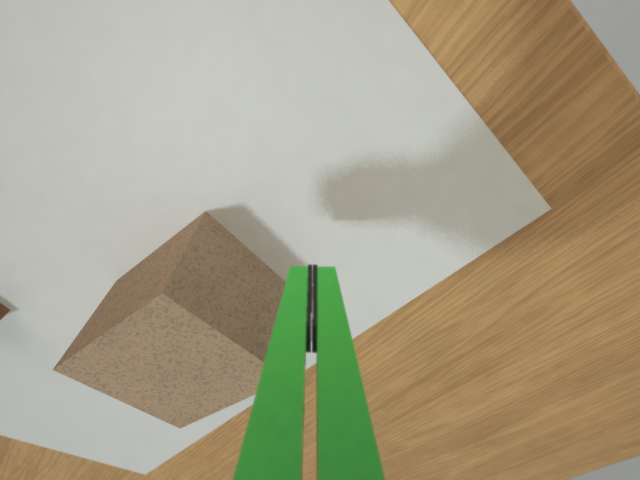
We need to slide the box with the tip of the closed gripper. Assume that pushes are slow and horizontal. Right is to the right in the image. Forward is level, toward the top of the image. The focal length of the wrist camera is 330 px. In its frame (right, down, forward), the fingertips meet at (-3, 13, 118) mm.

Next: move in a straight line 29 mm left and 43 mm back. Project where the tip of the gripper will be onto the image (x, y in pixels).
(246, 352)

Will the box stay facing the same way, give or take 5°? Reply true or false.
false

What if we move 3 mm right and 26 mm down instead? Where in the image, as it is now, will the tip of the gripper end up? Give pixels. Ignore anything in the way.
(320, 235)

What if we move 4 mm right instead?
(325, 277)

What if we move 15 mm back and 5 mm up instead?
(312, 317)

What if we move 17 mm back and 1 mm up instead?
(313, 312)

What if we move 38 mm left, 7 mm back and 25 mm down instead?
(224, 249)

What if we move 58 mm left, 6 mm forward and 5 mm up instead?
(136, 275)

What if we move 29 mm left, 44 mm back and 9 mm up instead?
(243, 372)
